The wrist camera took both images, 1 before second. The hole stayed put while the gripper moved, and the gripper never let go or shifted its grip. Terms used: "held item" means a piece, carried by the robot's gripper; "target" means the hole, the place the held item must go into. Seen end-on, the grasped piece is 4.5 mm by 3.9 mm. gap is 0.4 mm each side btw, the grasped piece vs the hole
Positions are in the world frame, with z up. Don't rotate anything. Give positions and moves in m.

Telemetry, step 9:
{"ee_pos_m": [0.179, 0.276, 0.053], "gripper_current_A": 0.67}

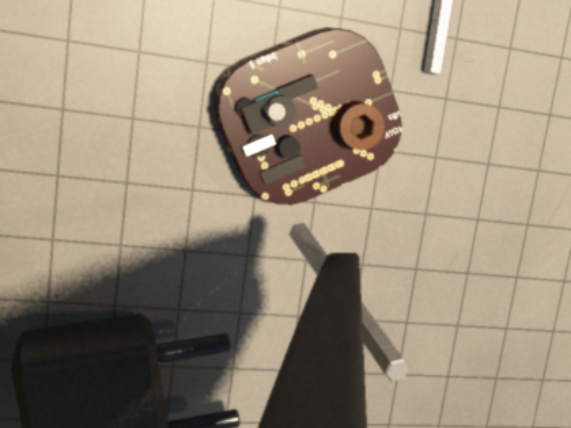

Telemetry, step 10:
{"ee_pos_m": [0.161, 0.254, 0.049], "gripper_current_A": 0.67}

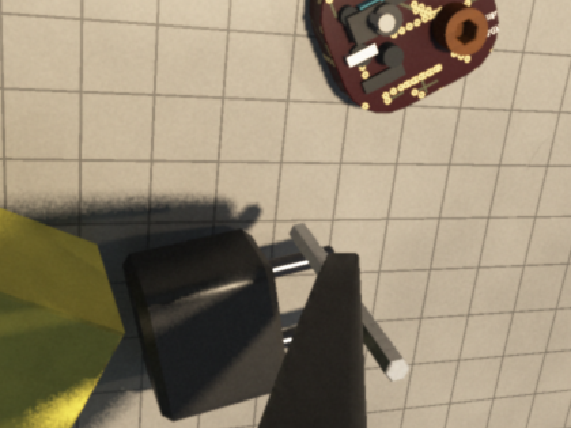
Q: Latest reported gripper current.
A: 0.67 A
